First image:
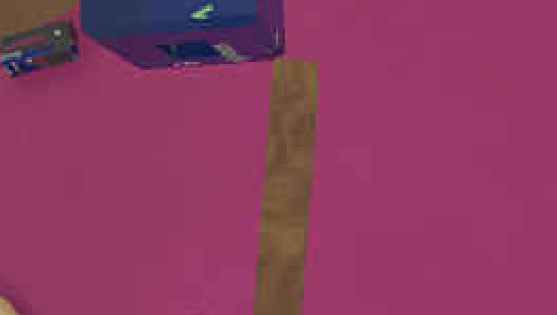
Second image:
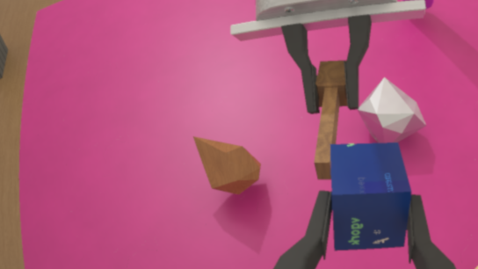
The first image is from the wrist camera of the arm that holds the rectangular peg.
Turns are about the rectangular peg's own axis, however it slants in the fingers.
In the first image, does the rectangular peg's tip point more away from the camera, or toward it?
Away

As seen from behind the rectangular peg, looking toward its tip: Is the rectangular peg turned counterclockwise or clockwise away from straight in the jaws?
Counterclockwise
